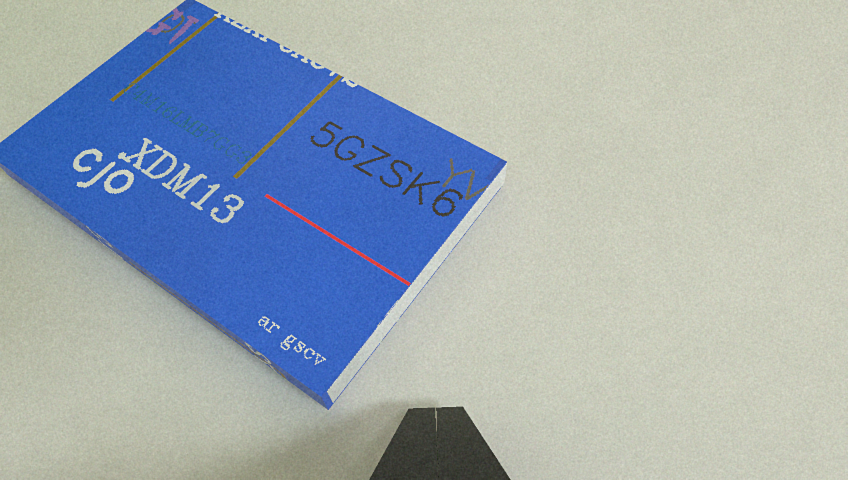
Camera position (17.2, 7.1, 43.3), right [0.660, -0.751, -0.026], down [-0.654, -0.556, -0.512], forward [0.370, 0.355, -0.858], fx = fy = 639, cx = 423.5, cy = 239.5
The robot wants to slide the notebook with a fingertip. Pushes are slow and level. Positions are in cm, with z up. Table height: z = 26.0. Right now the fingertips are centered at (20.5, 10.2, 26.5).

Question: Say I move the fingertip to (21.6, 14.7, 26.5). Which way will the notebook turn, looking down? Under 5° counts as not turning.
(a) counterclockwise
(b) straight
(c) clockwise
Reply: b
